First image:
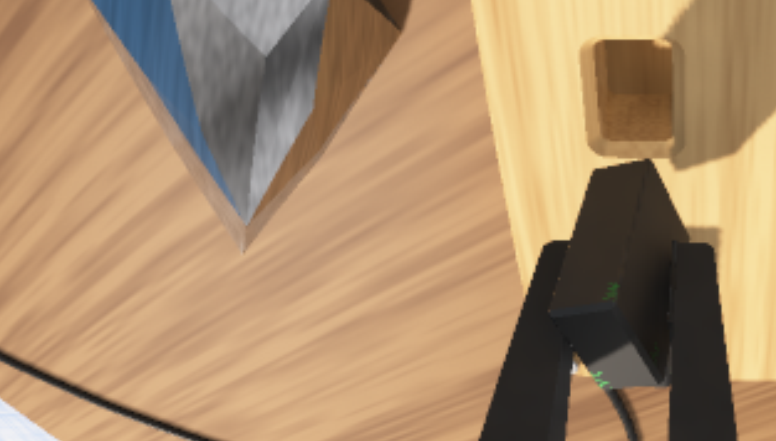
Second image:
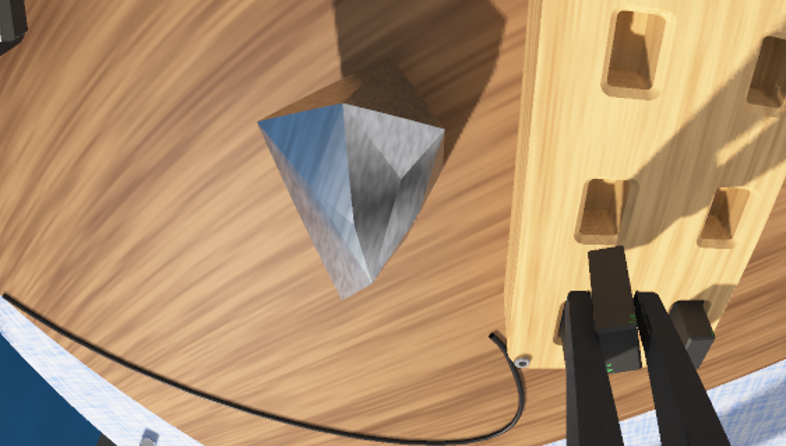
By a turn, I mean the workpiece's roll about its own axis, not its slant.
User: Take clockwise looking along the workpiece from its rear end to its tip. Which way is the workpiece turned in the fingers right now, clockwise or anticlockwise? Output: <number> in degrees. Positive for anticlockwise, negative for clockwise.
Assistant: +20
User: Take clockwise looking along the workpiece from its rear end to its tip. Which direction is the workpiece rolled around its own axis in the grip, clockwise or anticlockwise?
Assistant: Anticlockwise
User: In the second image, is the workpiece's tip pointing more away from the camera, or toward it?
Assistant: Away
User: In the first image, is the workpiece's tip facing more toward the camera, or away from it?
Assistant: Away
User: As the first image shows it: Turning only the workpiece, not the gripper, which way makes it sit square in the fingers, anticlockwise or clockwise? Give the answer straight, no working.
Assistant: Clockwise
